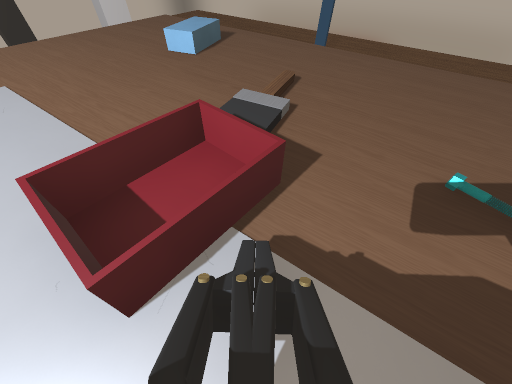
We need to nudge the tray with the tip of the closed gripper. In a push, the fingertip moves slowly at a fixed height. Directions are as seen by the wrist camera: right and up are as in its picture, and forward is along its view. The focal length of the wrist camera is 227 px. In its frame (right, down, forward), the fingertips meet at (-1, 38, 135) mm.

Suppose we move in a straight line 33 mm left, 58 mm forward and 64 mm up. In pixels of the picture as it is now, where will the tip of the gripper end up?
(216, 161)

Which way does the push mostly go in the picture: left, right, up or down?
up

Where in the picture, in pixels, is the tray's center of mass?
(175, 187)

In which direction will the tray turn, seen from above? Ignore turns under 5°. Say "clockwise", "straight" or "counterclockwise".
counterclockwise

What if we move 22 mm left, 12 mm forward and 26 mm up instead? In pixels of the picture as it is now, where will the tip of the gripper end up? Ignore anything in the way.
(221, 210)

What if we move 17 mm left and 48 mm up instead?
(227, 175)
